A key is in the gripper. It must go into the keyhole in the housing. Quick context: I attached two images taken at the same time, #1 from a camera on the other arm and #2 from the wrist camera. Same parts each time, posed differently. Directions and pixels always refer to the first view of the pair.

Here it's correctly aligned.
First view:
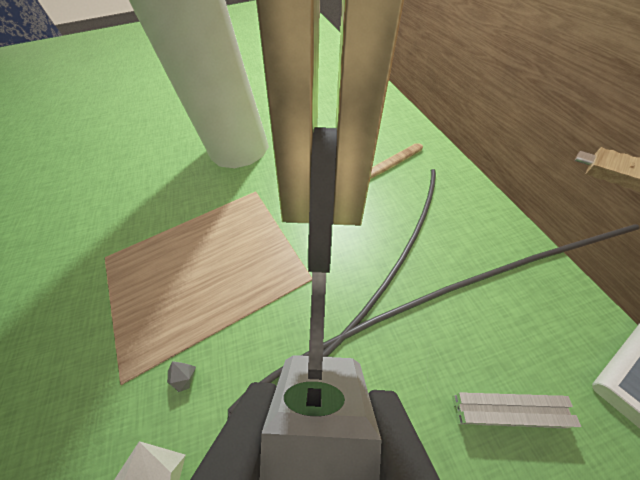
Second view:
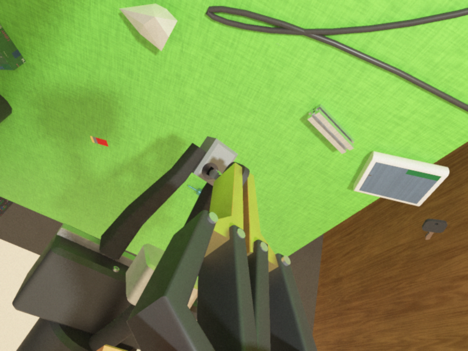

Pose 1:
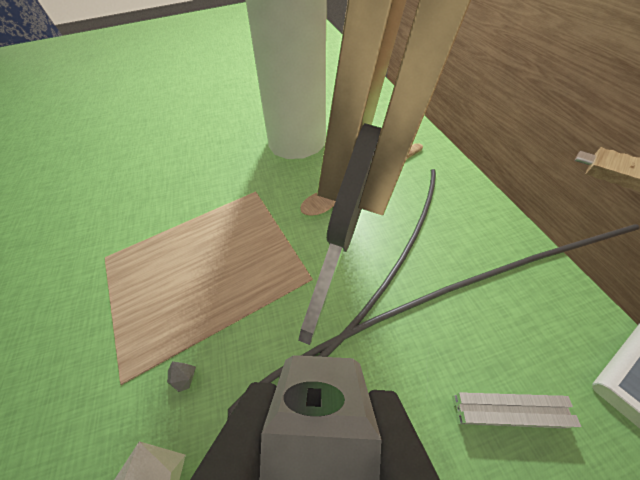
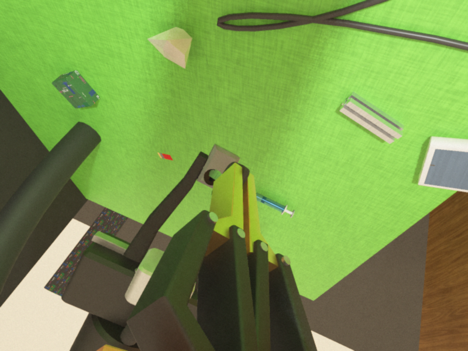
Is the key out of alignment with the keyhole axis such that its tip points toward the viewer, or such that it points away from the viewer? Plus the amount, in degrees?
6 degrees toward

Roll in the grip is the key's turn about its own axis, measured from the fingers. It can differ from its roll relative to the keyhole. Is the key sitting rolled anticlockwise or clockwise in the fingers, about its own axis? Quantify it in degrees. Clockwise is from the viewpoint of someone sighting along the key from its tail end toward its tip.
0 degrees
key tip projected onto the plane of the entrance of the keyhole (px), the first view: [302, 384]
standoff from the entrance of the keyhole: 9 mm
